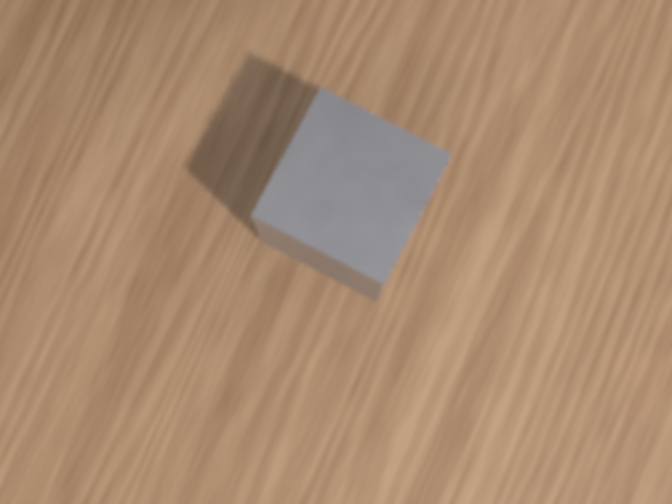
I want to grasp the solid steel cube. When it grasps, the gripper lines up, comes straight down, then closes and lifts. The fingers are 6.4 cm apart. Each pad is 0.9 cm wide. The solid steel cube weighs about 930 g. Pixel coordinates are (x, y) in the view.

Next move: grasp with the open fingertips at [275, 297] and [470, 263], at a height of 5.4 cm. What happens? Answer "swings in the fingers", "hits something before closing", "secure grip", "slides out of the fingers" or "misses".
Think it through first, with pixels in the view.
Way in: clear.
Between the pads: nothing. They close 0.5 cm short of it.
Answer: misses
